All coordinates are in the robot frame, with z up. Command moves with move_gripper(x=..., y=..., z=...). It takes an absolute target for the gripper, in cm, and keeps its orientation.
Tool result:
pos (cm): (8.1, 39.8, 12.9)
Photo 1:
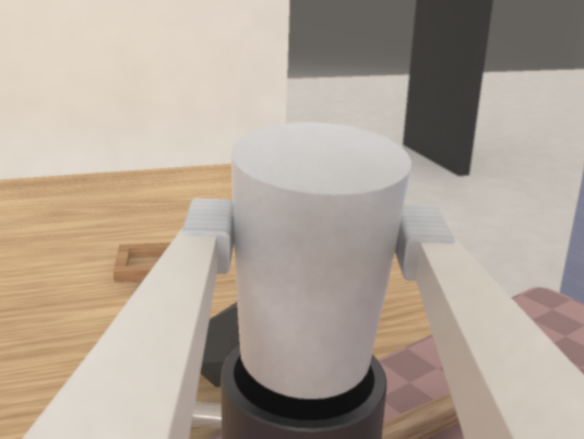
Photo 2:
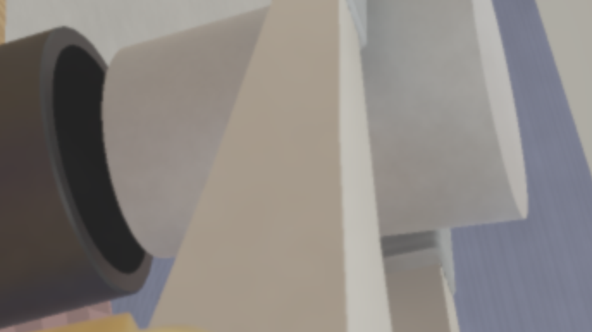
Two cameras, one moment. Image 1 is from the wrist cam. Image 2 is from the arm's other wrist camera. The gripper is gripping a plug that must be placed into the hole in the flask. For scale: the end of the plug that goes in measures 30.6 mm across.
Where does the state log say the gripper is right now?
(8.1, 39.8, 12.9)
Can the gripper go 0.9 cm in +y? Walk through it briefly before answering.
Now at (8.1, 39.8, 12.9)
Move by (0.0, 0.9, 0.0)
x: 8.1 + 0.0 = 8.1
y: 39.8 + 0.9 = 40.7
z: 12.9 + 0.0 = 12.9
Answer: move_gripper(x=8.1, y=40.7, z=12.9)
